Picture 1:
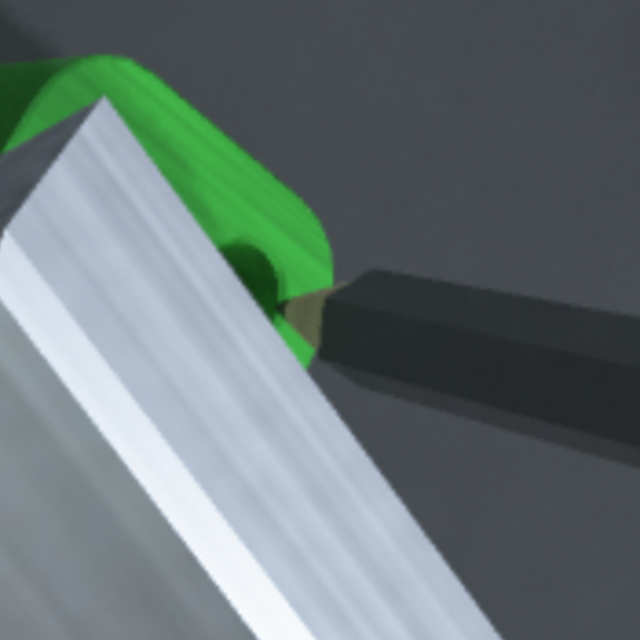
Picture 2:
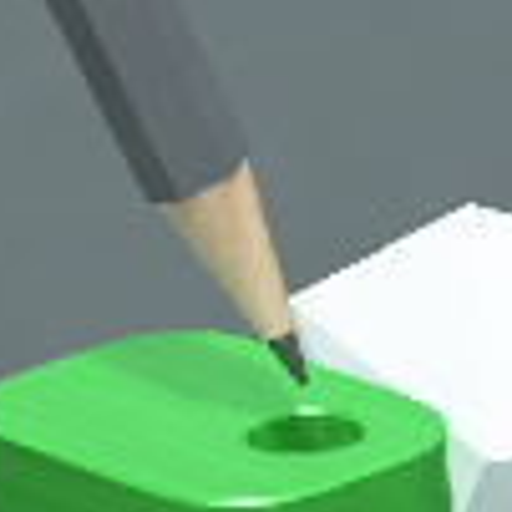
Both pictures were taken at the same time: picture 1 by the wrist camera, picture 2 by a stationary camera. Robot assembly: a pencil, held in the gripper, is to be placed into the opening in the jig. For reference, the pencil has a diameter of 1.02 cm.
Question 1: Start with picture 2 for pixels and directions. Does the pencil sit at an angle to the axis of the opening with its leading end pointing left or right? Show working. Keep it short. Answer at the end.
Leading end at (304, 383)
30 mm back along its center line: (155, 88)
If it were straight, that would be at (282, 63)
The difference has a component of 127.7 px left
At about 11.59 px/mm, that's 127.7 / 11.59 = 11.0 mm
Its back end leans asin(11.0 / 30) = 22° that way, so its leading end points right
Final answer: right

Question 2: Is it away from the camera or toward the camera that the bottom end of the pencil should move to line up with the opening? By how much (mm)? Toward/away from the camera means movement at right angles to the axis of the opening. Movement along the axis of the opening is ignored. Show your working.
Picture 2: leading end at (304, 383), opening at (305, 430)
Picture 1: leading end at (279, 306), opening at (241, 299)
Let g be the gap along the axis, d the offset away from picture 2's camera, and s the offset to the right in picture 2
s ≈ 0.2 mm
In picture 2 it looks 4.1 mm out along the axis: 0.93 g + 0.36 d = 4.1
In picture 1 it looks 0.8 mm across the axis (down is positive): -0.93 d - 0.36 s = 0.8
Solving: g = 4.8 mm, d = -0.9 mm
Final answer: away, 0.9 mm
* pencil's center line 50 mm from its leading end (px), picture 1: (515, 362)
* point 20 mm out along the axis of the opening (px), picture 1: (390, 296)
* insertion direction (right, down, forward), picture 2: [0.00, 0.92, 0.39]
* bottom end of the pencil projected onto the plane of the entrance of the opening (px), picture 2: (308, 433)
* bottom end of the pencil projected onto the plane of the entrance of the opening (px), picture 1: (245, 307)

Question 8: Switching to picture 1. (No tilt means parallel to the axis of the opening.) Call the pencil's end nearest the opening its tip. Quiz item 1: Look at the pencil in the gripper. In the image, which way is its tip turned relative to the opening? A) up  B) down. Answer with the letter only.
A
